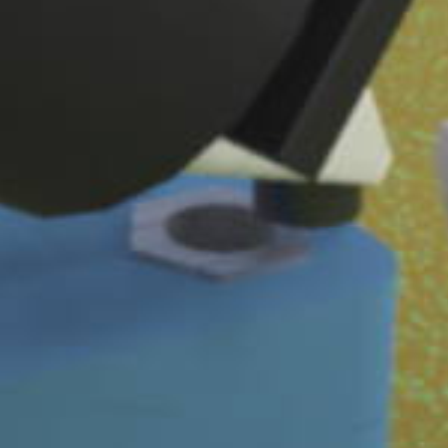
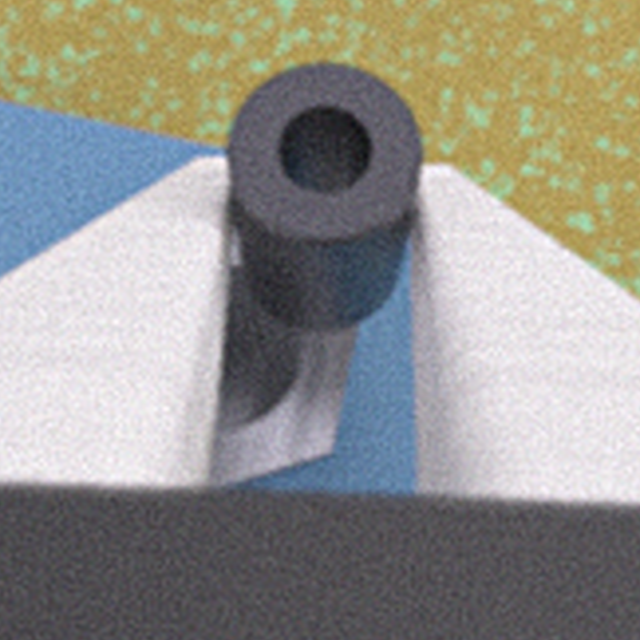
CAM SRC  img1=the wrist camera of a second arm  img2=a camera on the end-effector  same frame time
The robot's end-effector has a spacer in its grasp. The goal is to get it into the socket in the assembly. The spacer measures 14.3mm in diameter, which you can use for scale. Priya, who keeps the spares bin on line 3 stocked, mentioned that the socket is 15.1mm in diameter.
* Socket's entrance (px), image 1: [219, 227]
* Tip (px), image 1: [306, 205]
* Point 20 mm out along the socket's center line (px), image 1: [221, 88]
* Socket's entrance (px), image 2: [216, 345]
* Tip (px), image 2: [321, 251]
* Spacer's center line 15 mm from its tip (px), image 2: [323, 190]
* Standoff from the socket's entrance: 4.4 mm
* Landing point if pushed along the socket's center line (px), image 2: [320, 267]
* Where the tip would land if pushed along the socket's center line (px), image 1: [305, 235]
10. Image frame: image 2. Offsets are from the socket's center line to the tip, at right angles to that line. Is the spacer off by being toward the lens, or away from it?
Away from the lens, 6.3 mm.
